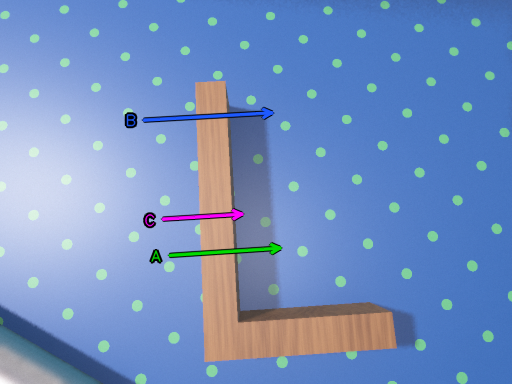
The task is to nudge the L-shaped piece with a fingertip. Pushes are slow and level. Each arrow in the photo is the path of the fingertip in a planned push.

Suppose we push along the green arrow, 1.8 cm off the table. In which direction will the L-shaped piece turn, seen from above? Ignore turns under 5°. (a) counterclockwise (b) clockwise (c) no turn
c
